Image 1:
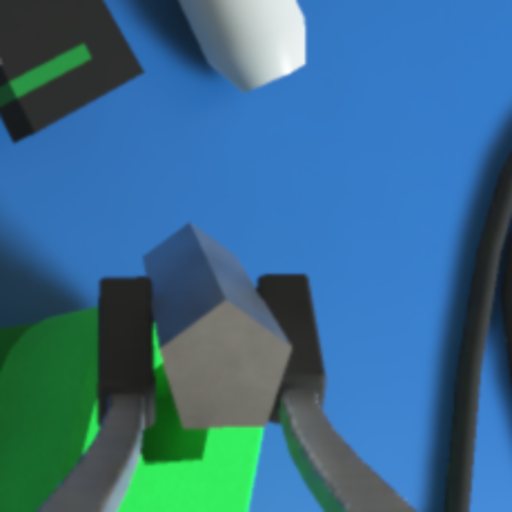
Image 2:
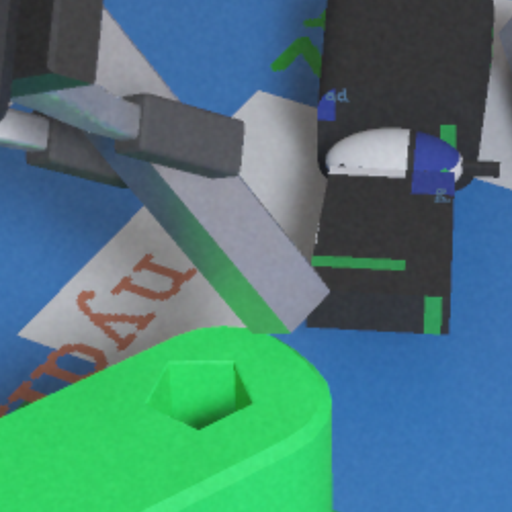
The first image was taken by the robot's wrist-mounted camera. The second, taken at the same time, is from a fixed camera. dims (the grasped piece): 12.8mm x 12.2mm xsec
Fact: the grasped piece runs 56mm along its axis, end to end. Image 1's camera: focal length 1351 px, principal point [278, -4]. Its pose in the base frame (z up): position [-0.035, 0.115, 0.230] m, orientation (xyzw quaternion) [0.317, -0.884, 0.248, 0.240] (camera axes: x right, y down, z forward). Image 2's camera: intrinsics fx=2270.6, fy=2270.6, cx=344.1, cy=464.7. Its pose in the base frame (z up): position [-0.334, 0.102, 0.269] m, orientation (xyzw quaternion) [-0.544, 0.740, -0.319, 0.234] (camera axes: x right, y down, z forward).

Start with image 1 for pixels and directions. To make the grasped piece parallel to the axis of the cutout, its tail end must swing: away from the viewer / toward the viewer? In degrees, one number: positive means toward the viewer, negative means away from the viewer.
-31
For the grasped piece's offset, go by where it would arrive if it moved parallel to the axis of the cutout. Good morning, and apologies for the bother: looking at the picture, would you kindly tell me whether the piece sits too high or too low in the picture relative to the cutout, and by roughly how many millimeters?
Too high, by 18.1 mm
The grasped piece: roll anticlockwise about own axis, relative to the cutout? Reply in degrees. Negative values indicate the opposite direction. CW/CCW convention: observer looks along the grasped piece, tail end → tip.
2
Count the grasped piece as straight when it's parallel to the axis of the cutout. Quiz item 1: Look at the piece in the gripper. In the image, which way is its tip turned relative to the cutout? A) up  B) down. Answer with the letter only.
A
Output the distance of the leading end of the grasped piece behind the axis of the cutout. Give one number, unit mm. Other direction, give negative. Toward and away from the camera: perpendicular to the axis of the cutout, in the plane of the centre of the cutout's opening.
3.9
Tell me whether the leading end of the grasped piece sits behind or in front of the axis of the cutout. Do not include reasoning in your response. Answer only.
Behind
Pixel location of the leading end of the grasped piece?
[189, 271]
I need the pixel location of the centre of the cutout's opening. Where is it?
[171, 413]
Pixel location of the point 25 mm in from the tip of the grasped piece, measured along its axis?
[202, 306]
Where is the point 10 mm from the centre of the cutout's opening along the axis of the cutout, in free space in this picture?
[211, 409]
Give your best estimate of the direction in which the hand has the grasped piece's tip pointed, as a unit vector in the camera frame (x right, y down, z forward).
[-0.13, 0.03, 0.99]
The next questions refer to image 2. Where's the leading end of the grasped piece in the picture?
[290, 304]
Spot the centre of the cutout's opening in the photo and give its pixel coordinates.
[200, 391]
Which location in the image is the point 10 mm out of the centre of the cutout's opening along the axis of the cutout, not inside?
[196, 334]
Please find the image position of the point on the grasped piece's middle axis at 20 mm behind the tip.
[207, 201]
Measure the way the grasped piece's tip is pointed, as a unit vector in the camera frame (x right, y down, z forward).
[0.54, 0.64, 0.55]
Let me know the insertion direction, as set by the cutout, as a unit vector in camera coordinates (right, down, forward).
[0.00, 0.73, 0.69]
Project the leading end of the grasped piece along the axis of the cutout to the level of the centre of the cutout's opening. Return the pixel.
[291, 323]
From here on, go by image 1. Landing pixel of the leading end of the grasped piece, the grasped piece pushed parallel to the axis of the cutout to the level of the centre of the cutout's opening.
[176, 274]
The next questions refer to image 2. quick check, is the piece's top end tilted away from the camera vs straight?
yes
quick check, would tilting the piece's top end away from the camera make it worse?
yes
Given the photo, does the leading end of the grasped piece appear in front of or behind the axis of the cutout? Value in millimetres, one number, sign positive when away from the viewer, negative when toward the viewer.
13.4
